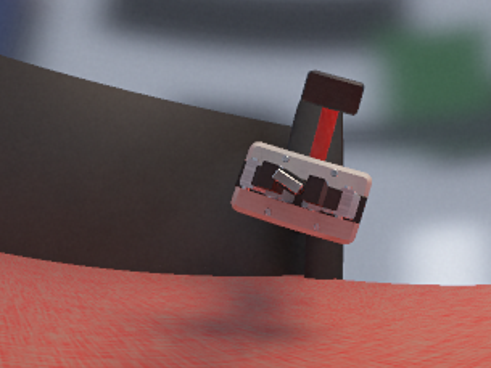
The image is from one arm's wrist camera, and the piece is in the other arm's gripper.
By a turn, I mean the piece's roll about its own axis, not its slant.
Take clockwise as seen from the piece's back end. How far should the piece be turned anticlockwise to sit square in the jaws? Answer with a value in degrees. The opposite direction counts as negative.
-17.3

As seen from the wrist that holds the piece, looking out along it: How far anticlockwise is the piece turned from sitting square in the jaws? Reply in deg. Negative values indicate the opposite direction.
+17.3

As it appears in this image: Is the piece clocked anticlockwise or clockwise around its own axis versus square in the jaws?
clockwise
